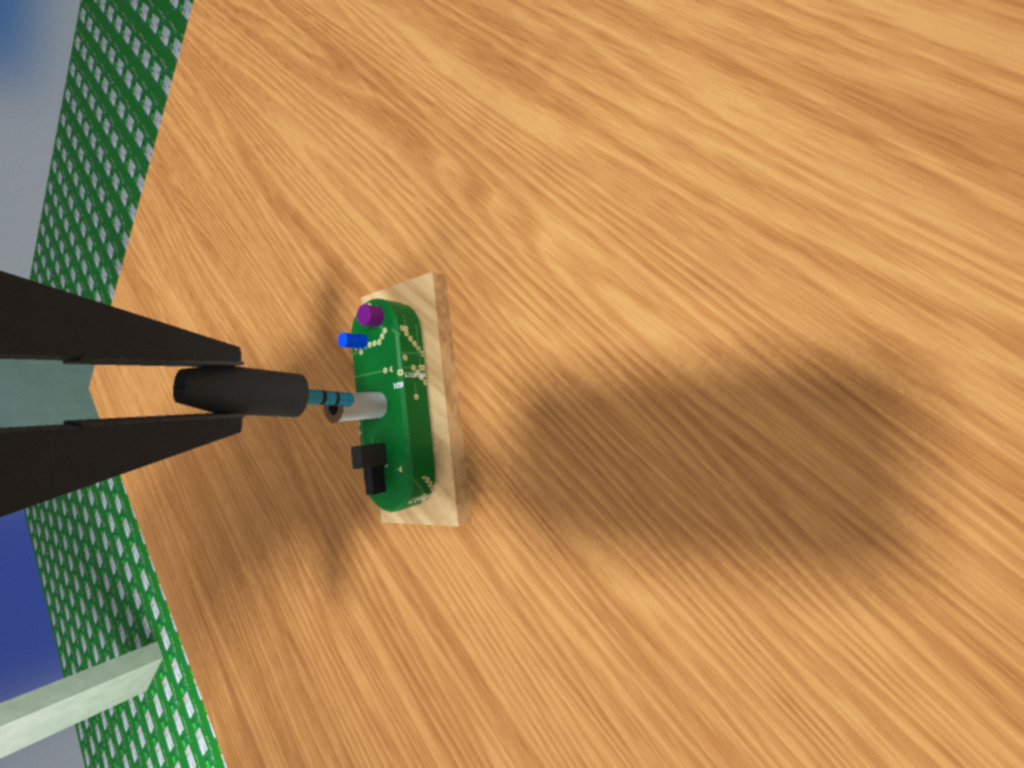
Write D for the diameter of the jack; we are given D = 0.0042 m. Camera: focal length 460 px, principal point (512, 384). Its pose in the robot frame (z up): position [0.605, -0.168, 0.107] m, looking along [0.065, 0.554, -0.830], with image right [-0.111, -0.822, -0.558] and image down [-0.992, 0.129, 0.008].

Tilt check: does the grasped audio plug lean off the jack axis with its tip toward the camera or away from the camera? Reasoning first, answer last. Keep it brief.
Tip at (351, 399)
30 mm back along its center line: (219, 389)
If it were straight, that would be at (222, 405)
The difference has a component of 3.8 px away from the camera
At about 2.39 px/mm, that's 3.8 / 2.39 = 1.6 mm
Its tail end leans asin(1.6 / 30) = 3° that way, so its tip points toward the camera
So: Toward
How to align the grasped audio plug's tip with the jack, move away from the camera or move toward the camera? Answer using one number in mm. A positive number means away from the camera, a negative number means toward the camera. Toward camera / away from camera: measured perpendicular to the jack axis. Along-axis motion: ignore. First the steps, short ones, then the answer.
Tip at (351, 399), jack at (333, 407)
Gap along the axis ≈ 1.4 mm
Pushed straight in, it lands at (355, 399)
Its miss has a component of 22.9 px toward the camera
Scale that way ≈ 2.4 px/mm
Offset = 22.9 / 2.4 = 9.5 mm
So: 9.5
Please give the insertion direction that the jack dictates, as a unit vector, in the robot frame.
[0.00, 0.00, -1.00]
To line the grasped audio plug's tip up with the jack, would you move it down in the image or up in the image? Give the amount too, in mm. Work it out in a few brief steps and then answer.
Tip at (351, 399), jack at (333, 407)
Gap along the axis ≈ 1.4 mm
Pushed straight in, it lands at (355, 399)
Its miss has a component of 6.6 px up in the image
Scale that way ≈ 3.84 px/mm
Offset = 6.6 / 3.84 = 1.7 mm
So: 1.7 mm down
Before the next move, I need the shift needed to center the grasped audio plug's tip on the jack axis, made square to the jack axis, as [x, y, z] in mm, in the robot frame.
[-1.0, 9.6, 0.0]
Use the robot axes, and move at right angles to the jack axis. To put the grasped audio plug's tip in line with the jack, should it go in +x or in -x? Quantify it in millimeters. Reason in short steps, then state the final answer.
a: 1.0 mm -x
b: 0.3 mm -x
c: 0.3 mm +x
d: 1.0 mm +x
Move down in the image ≈ 1.7 mm, along [-1.00, 0.07, 0.00]
Move away from the camera ≈ 9.5 mm, along [0.07, 1.00, 0.00]
x: 1.7 × -1.0 + 9.5 × 0.07 = -1.0 mm
So: a
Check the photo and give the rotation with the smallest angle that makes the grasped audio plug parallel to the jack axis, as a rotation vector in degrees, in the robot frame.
[3, -7, 0]
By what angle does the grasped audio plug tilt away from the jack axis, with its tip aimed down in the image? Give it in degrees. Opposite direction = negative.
6
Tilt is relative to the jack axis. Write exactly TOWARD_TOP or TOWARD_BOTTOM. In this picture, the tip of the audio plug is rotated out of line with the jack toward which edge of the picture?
TOWARD_BOTTOM
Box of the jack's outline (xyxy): [328, 399, 338, 415]
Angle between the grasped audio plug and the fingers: 6°
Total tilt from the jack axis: 7°
